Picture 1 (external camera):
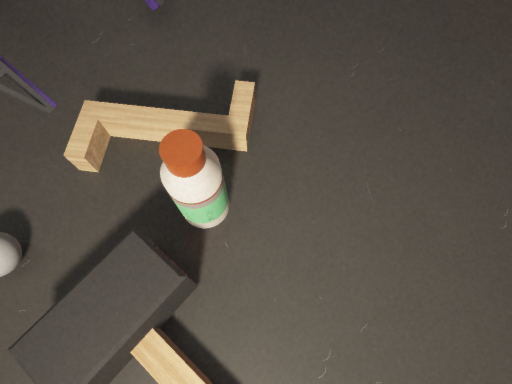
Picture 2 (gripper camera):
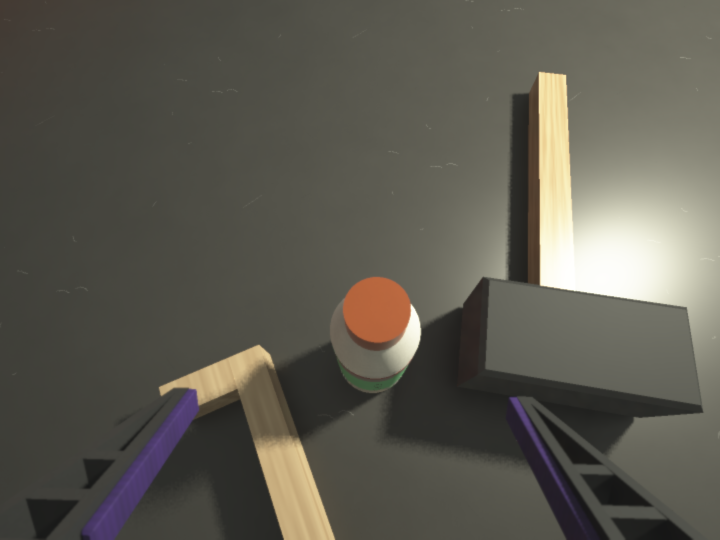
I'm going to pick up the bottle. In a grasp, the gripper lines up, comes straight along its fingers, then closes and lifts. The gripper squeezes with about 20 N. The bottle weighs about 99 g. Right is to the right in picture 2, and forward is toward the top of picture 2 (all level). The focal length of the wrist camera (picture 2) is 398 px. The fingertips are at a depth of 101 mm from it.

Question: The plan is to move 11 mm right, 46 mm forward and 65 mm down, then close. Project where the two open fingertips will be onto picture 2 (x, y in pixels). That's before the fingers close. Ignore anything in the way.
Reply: (295, 304) and (469, 308)

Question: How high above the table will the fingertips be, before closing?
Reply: 94 mm

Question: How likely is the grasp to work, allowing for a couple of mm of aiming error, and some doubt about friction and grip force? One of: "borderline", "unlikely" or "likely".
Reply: likely
